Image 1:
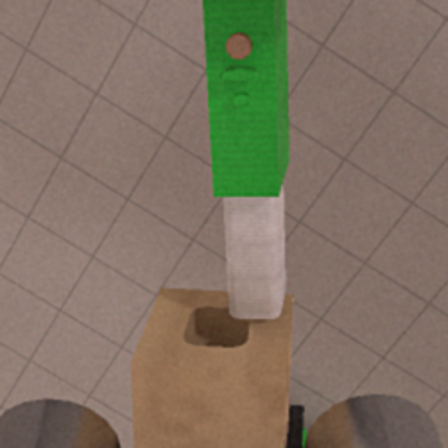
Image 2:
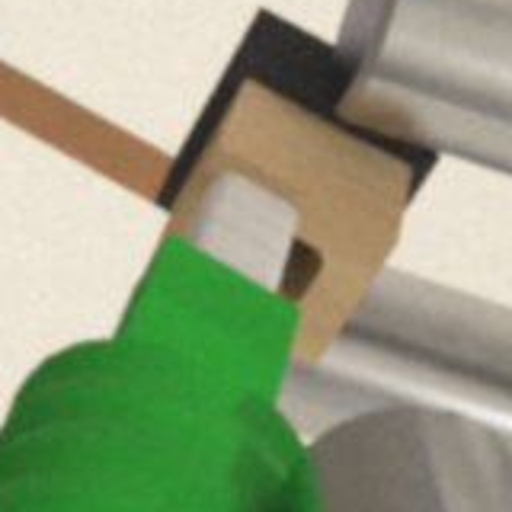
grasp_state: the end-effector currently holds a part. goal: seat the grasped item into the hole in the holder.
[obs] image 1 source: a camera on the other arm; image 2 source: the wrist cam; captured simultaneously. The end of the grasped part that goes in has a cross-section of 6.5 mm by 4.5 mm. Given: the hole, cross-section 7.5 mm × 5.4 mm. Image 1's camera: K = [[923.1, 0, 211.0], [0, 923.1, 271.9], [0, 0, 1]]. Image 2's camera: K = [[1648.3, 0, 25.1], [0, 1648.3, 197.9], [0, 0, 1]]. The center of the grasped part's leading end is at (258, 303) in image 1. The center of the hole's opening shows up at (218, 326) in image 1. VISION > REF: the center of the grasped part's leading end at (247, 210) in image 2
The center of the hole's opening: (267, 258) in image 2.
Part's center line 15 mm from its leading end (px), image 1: (252, 137)
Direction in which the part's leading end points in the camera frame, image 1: [0.05, 0.91, 0.40]
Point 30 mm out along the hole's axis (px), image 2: (188, 504)
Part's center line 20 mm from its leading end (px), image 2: (190, 370)
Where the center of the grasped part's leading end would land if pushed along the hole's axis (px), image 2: (250, 205)
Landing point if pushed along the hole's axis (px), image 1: (257, 312)

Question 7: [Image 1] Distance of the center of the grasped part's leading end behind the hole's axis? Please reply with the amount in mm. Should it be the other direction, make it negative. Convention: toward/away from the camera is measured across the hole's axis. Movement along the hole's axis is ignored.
3

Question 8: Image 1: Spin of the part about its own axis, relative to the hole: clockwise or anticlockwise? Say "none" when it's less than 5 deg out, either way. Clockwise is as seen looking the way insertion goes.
none

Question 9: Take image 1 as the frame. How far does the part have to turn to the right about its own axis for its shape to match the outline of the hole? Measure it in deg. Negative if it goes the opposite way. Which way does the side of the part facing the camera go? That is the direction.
3

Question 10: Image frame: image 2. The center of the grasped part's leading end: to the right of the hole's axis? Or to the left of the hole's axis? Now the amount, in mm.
Left, 2 mm

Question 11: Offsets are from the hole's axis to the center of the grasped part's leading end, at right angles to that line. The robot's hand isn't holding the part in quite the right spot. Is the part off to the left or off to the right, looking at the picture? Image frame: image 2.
It's off to the left.

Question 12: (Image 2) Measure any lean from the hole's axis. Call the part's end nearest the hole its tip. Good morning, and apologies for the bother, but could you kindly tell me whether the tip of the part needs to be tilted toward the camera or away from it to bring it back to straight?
Away

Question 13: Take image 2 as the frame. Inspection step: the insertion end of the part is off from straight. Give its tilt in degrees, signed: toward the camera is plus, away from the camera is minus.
3°
